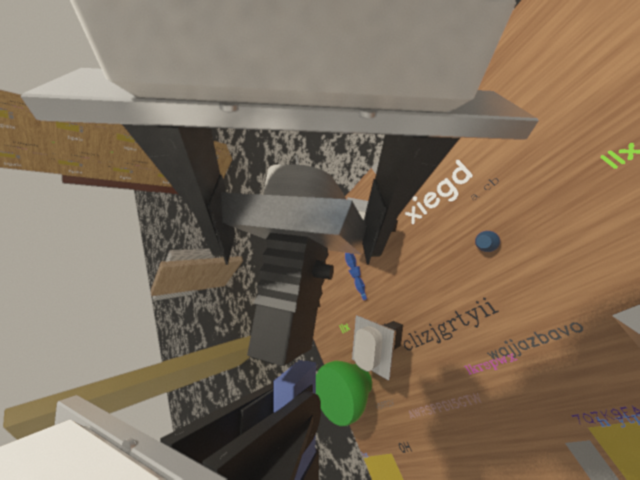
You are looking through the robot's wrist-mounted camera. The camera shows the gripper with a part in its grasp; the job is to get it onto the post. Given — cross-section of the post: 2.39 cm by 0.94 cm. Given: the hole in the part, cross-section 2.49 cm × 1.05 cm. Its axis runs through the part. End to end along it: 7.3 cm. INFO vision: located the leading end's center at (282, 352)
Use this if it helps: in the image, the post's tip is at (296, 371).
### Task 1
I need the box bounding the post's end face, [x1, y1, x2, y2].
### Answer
[273, 359, 316, 386]
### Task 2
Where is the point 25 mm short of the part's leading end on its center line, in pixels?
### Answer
(292, 292)
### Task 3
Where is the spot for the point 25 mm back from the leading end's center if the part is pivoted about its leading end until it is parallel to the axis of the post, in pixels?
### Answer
(283, 291)
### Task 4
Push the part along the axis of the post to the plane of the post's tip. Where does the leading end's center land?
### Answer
(282, 381)
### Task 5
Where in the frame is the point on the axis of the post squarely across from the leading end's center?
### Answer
(296, 344)
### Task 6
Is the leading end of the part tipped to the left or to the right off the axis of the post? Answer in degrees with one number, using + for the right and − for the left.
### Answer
-9
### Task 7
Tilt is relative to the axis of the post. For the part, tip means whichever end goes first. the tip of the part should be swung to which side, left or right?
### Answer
right
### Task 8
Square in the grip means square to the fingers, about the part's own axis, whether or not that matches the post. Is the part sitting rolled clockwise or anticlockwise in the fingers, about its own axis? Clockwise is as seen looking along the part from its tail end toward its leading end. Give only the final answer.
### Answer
clockwise
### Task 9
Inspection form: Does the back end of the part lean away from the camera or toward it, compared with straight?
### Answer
The back end leans 5° away from the camera.
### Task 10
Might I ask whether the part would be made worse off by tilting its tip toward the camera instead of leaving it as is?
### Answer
Yes
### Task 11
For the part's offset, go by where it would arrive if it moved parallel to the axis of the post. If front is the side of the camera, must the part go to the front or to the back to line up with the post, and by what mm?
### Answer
To the back, 8 mm.
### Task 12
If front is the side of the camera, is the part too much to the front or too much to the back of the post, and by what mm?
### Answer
Too much to the front, 8 mm.
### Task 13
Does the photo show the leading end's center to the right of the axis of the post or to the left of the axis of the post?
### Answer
left
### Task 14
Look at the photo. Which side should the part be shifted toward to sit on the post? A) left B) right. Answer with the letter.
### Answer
B
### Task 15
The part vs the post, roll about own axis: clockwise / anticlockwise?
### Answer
anticlockwise
